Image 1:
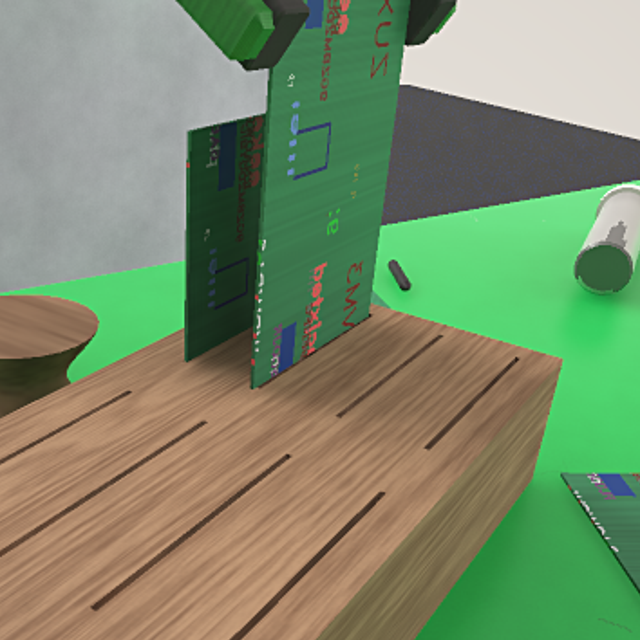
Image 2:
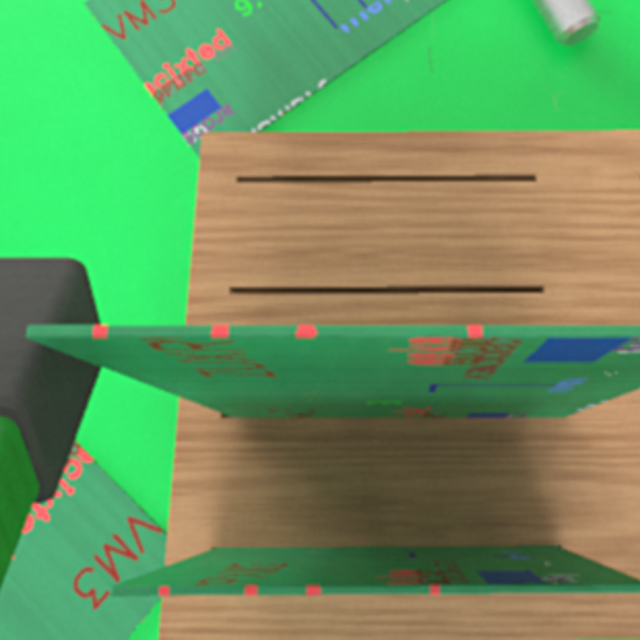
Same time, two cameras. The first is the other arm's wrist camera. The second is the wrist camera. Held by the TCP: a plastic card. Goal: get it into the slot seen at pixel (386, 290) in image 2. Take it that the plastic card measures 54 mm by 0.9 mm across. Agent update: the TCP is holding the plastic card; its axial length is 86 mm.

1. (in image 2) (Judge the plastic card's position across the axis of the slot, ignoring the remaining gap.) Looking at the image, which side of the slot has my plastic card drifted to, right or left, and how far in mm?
Right, 2 mm
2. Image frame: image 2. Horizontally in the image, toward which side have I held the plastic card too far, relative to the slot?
The right.
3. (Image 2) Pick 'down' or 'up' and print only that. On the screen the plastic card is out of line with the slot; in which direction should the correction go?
up
